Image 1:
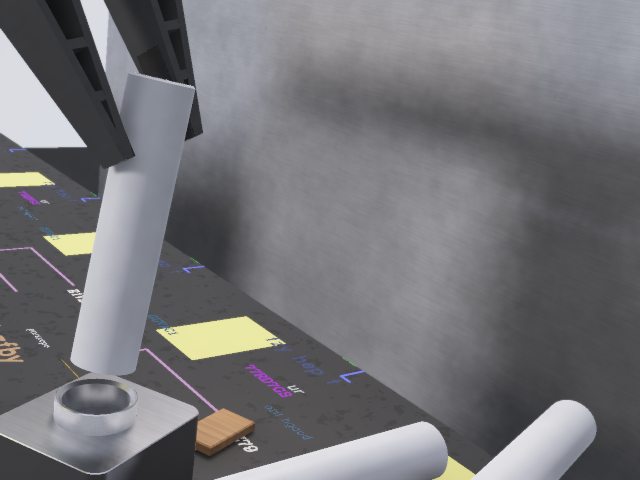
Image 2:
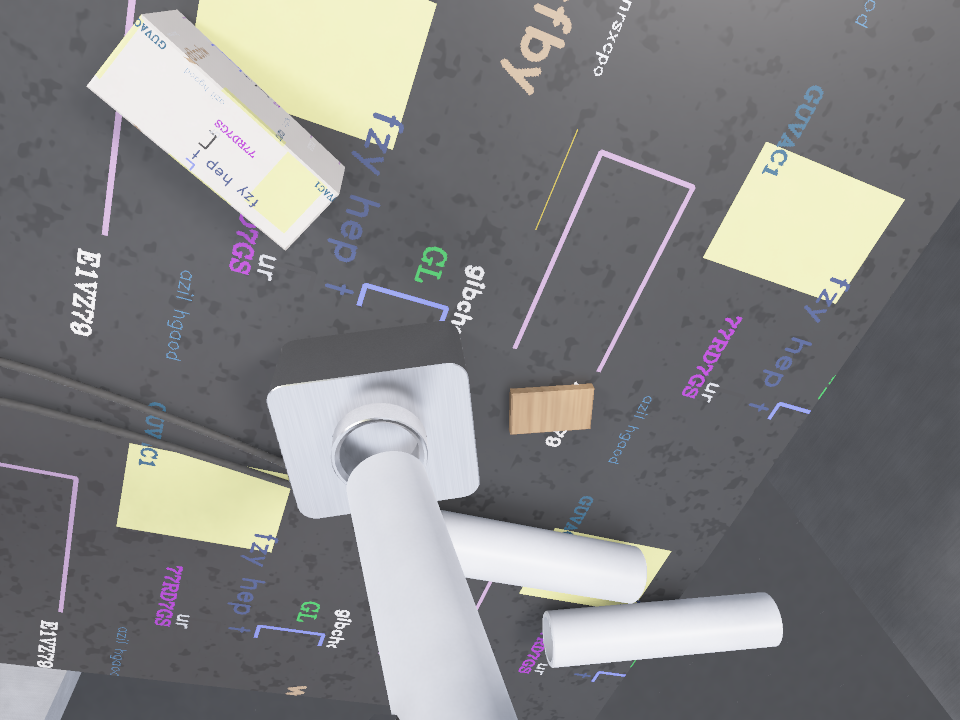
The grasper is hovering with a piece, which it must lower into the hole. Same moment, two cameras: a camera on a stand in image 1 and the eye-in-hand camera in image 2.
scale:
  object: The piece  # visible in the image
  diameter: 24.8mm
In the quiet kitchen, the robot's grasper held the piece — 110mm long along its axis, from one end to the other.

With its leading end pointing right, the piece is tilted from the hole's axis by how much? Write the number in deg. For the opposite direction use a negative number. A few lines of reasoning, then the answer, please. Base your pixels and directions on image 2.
Leading end at (387, 483)
50 mm back along its center line: (424, 614)
If it were straight, that would be at (387, 619)
The difference has a component of 37.0 px right
At about 4.15 px/mm, that's 37.0 / 4.15 = 8.9 mm
Its back end leans asin(8.9 / 50) = 10° that way, so its leading end points left
Answer: -10

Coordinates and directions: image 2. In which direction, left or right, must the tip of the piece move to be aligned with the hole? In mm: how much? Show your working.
Leading end at (387, 483), hole at (379, 458)
Gap along the axis ≈ 12.8 mm
Pushed straight in, it lands at (387, 457)
Its miss has a component of 7.3 px right
Scale that way ≈ 3.13 px/mm
Offset = 7.3 / 3.13 = 2.3 mm
Answer: Left, 2.3 mm

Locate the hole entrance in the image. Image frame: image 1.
(96, 395)

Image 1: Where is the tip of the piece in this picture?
(103, 363)

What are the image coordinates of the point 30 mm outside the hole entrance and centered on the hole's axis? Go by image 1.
(101, 323)

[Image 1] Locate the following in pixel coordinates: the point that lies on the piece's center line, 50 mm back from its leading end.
(129, 237)

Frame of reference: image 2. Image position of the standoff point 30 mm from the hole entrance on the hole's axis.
(379, 523)

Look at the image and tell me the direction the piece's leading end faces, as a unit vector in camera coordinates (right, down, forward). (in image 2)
[-0.30, -0.48, 0.82]

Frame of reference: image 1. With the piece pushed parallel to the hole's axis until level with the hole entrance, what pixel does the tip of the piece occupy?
(101, 393)

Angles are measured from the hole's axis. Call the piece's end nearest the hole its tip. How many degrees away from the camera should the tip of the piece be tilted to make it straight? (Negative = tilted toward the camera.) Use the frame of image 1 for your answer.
7°

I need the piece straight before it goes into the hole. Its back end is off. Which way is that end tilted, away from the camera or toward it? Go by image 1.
Away from the camera.
